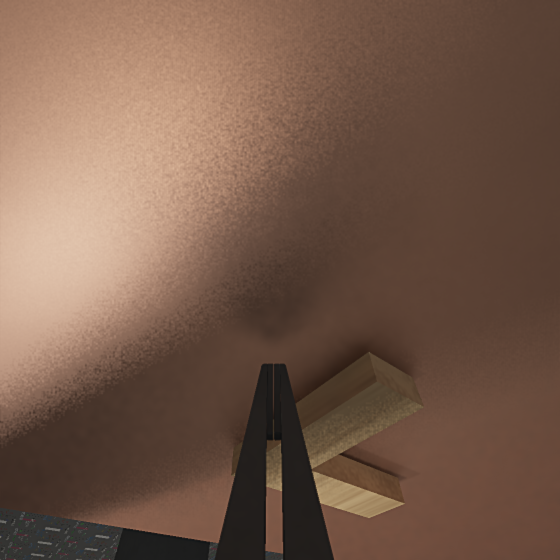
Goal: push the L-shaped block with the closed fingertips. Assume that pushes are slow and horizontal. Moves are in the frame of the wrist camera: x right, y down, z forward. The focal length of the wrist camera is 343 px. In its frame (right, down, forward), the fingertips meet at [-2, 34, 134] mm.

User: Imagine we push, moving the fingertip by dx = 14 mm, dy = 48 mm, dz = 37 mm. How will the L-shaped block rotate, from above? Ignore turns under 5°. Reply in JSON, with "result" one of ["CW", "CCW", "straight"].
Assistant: {"result": "straight"}
